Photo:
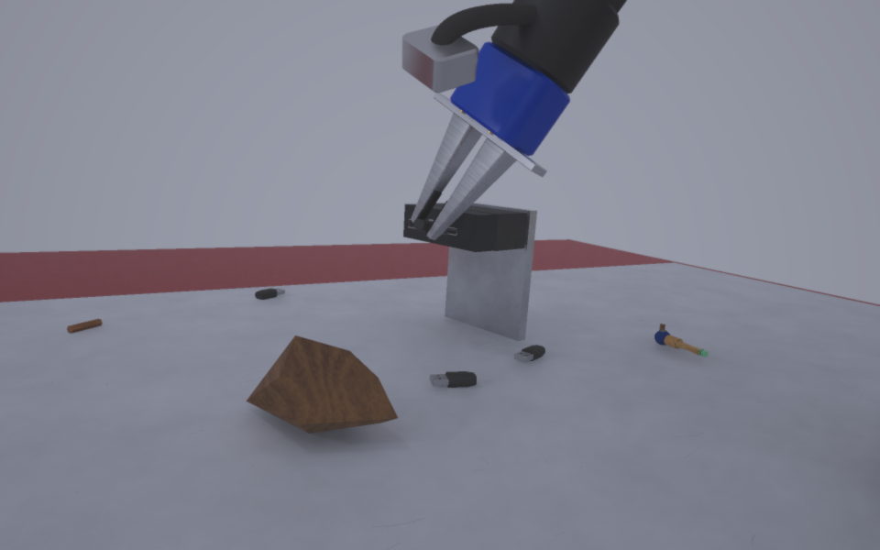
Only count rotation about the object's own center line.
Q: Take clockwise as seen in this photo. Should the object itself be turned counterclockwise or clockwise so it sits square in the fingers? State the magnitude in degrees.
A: Clockwise, 27°
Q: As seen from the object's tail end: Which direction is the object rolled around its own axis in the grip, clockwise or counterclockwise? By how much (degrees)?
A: Counterclockwise, 27°
